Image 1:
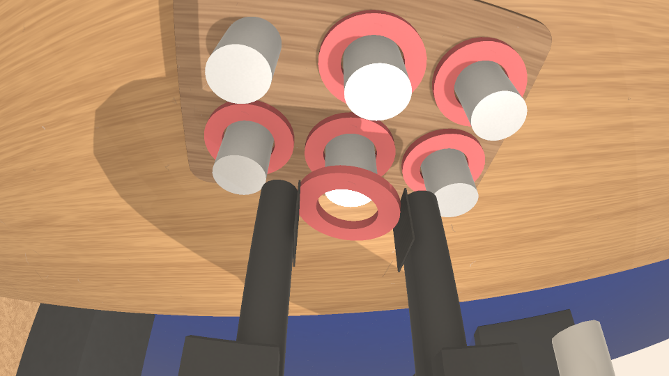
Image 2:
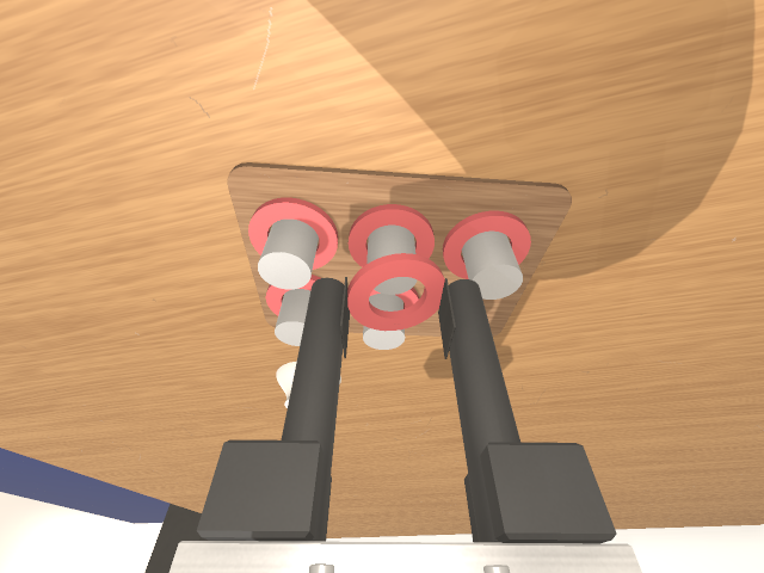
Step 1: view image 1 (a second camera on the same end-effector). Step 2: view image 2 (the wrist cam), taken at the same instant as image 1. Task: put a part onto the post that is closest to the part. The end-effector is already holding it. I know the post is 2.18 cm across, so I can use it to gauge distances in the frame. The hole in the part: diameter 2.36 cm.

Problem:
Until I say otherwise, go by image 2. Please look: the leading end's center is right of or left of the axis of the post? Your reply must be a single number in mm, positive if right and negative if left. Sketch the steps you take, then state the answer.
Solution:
Leading end at (396, 291), post at (392, 277)
Gap along the axis ≈ 7.6 mm
Pushed straight on, it lands at (395, 278)
Its miss has a component of 3.4 px right
Scale that way ≈ 2.37 px/mm
Offset = 3.4 / 2.37 = 1.4 mm
Final answer: +1.4

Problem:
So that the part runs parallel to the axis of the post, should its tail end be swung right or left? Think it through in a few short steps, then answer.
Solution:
Leading end at (396, 291)
10 mm back along its center line: (400, 309)
If it were straight, that would be at (396, 310)
The difference has a component of 4.1 px right
At about 2.59 px/mm, that's 4.1 / 2.59 = 1.6 mm
Its tail end leans asin(1.6 / 10) = 9° that way, so its leading end points left
Final answer: Left

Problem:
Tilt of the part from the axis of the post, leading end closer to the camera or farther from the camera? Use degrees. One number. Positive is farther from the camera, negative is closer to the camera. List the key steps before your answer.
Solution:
If it were straight, the part would be seen about 48° from end-on
It's seen about 46° from end-on
Its tail end leans 48 - 46 = 2° closer to the camera, so its leading end points farther from the camera
Final answer: +2
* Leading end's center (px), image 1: (348, 202)
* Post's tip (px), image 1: (351, 189)
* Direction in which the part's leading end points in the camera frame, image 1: [0.17, -0.74, 0.65]
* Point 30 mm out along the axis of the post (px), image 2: (393, 336)
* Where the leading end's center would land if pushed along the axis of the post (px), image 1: (347, 188)
